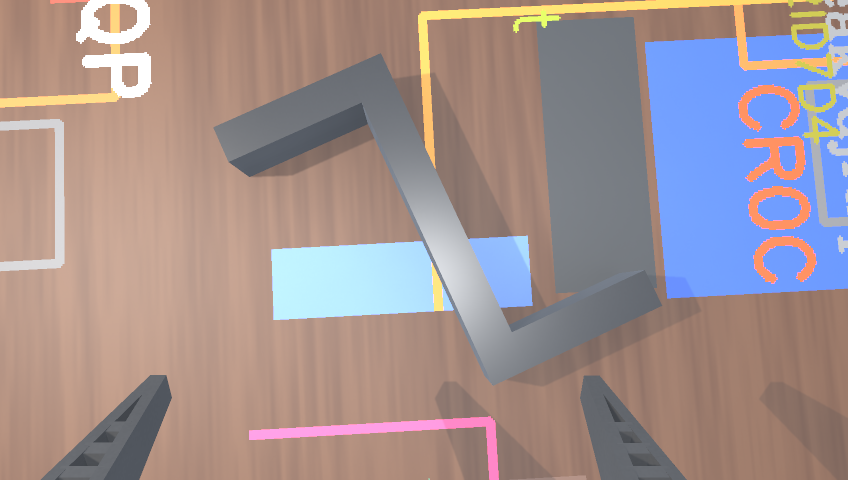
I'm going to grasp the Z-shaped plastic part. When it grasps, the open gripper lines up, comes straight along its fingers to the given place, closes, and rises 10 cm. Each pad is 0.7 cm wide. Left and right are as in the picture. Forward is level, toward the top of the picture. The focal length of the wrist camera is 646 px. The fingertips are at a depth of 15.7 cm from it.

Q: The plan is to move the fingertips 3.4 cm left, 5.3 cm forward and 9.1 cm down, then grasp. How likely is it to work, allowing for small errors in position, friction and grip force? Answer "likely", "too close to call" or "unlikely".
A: unlikely

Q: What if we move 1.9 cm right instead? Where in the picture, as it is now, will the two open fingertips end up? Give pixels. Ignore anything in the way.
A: (248, 386) and (660, 386)

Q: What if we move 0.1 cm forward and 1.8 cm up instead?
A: (136, 393) and (603, 394)
